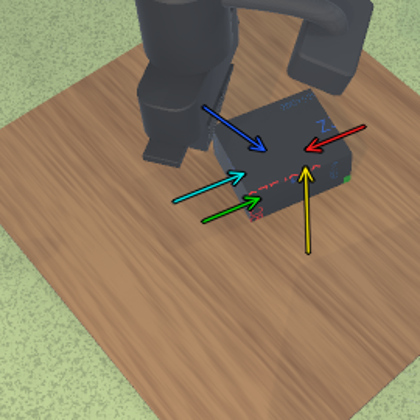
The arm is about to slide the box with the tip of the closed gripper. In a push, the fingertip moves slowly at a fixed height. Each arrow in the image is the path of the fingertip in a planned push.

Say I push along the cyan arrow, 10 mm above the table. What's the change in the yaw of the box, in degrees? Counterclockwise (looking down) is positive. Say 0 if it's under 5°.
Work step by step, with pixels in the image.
The push goes from [174, 201] to [243, 173].
In the image, it goes mostly right.
The center of mass is at [281, 153]. Projected to the push's height, it's at [281, 159].
The push's line passes through the center of mass.
Pushing right, through the center of mass, slides it with almost no turn.
Answer: 0
